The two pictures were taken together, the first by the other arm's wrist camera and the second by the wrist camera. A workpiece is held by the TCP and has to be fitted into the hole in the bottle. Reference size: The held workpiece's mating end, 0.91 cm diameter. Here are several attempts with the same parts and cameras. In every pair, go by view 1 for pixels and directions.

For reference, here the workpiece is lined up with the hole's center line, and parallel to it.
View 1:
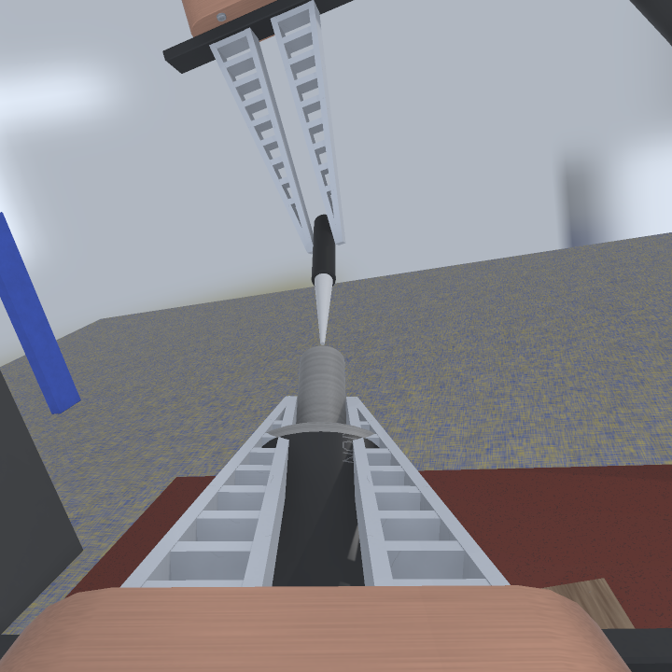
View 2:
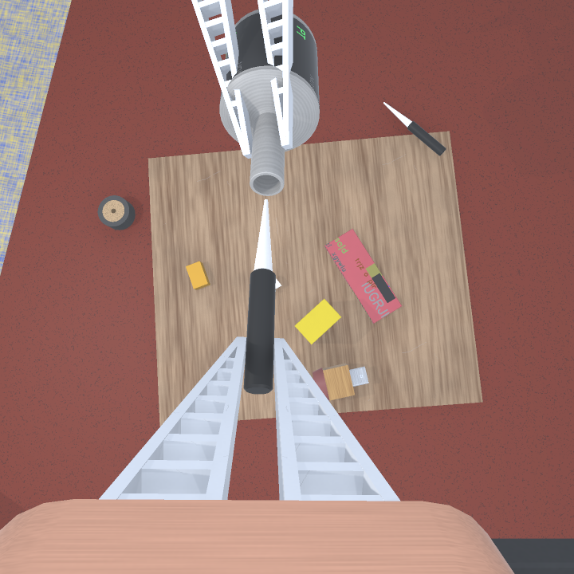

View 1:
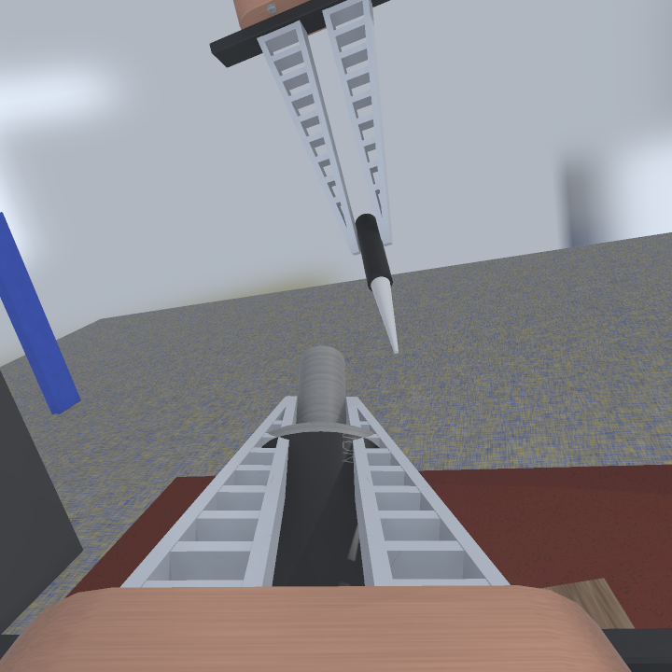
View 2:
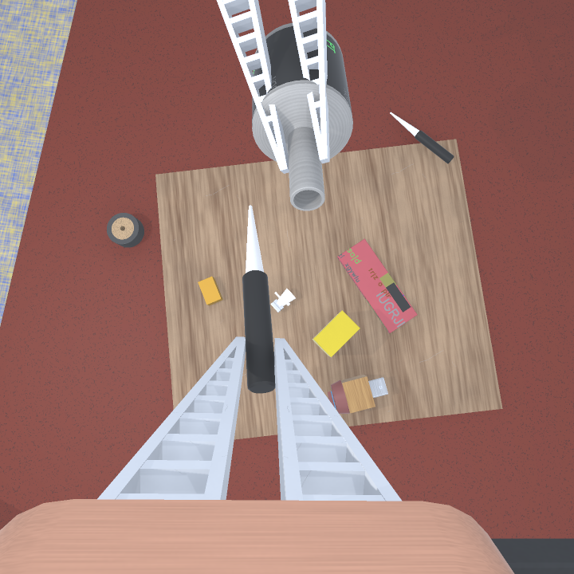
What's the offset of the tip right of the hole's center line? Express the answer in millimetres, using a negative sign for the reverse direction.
30.4
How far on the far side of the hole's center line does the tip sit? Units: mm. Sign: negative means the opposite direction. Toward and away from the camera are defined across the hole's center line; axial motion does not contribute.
-2.6
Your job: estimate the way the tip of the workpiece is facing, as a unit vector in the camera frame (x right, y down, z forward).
[0.09, 0.68, -0.72]

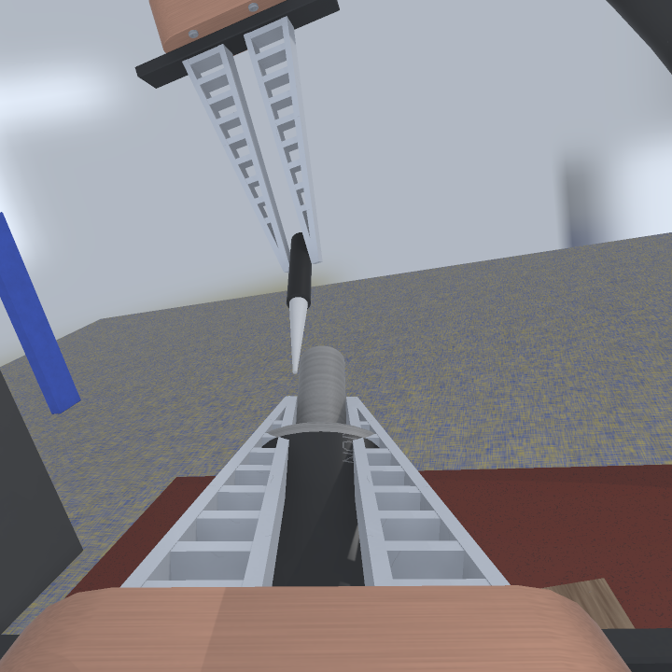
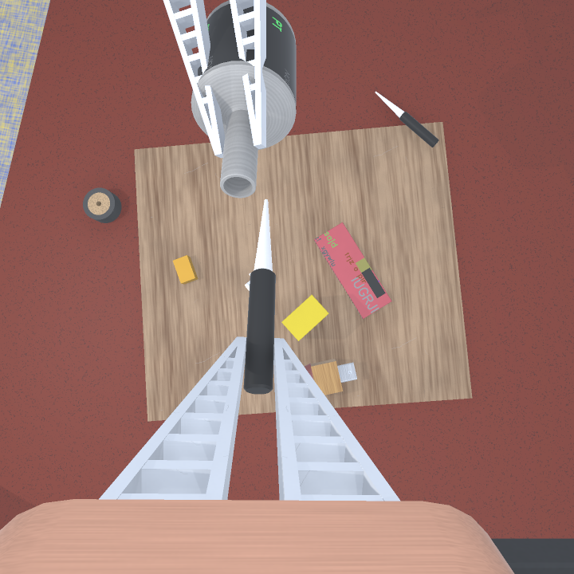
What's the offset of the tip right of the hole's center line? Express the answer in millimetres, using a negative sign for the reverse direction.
-11.2
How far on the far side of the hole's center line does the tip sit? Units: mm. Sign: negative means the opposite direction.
10.8
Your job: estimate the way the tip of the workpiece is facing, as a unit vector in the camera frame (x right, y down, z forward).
[0.03, 0.69, -0.72]

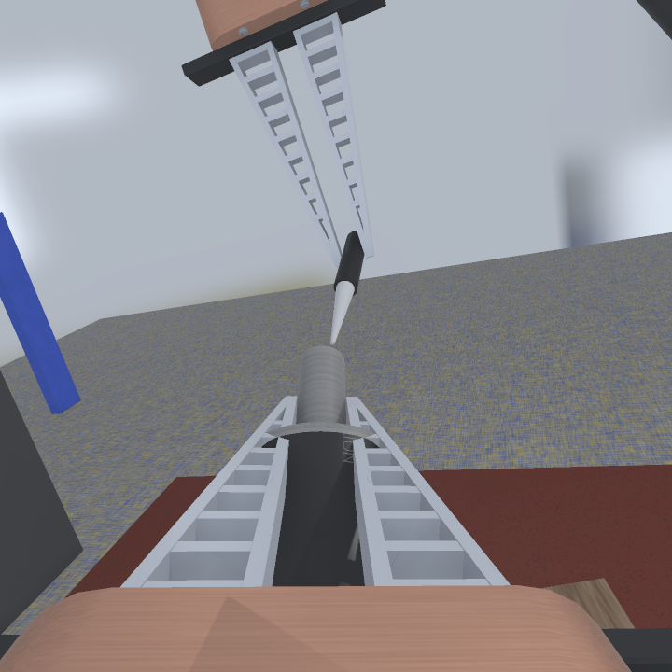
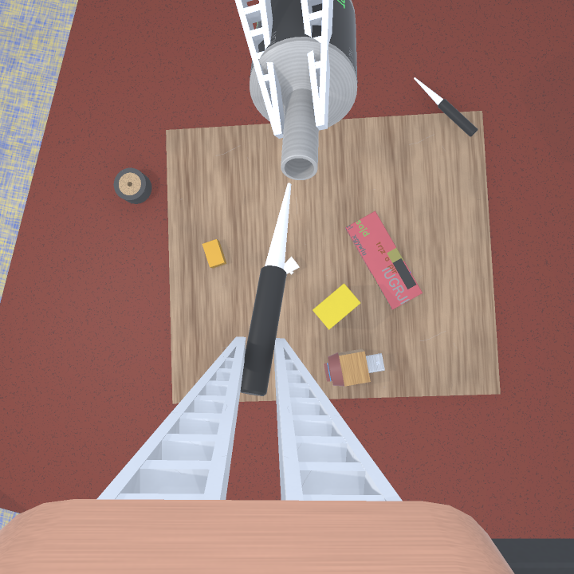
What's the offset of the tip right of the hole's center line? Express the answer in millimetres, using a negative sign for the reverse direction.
4.2
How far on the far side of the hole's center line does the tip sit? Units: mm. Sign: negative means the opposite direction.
-1.2
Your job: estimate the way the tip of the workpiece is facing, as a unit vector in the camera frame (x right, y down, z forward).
[-0.12, 0.58, -0.80]

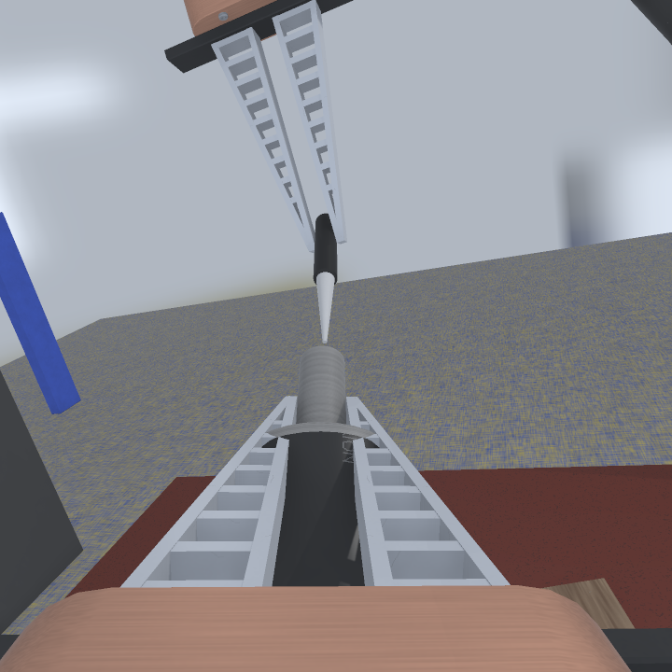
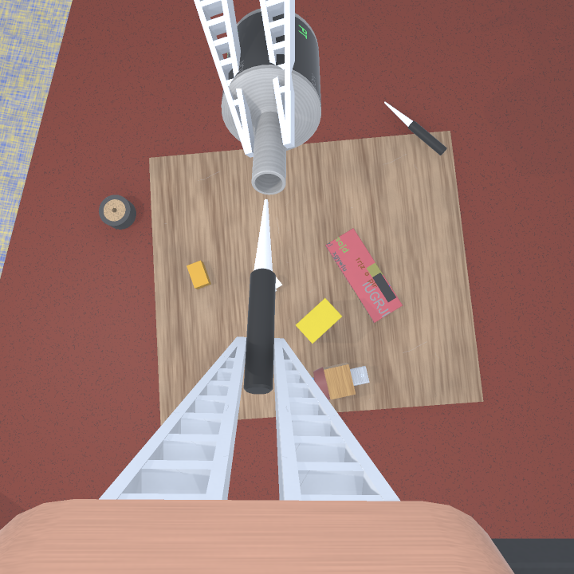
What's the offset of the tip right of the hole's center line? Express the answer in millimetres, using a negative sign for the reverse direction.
0.9
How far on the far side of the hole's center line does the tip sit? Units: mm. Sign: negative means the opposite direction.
-0.2
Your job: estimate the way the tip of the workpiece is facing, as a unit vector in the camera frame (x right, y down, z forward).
[0.02, 0.67, -0.74]
